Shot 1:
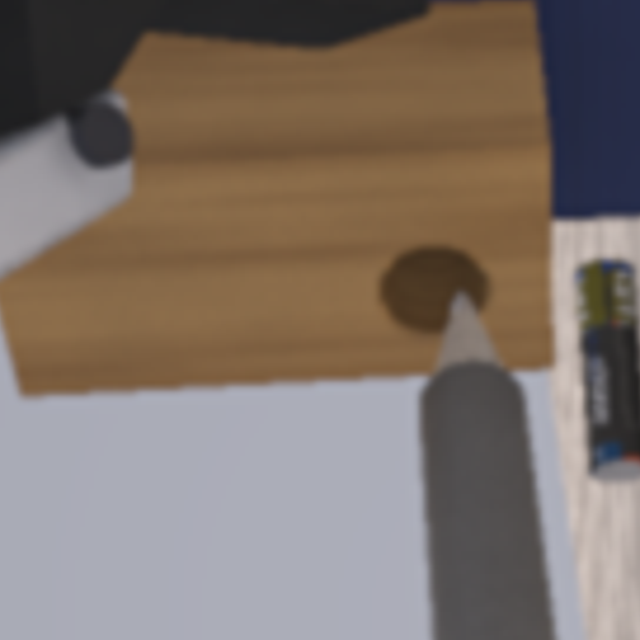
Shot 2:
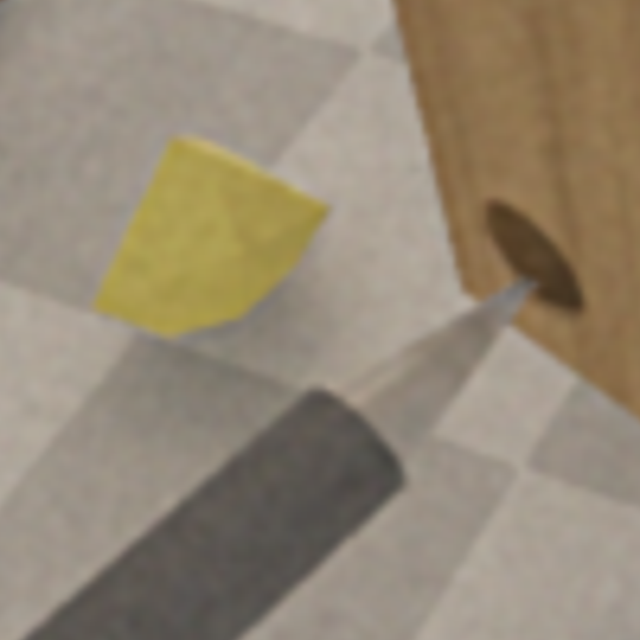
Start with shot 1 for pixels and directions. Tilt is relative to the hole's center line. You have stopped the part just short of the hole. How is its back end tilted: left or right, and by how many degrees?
Right, 2°

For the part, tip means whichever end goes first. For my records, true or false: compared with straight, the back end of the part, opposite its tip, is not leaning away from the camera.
True

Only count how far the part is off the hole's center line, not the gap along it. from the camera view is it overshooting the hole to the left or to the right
to the right

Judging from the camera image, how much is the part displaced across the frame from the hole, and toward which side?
3.2 mm toward the right

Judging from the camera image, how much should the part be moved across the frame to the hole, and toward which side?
3.2 mm toward the left
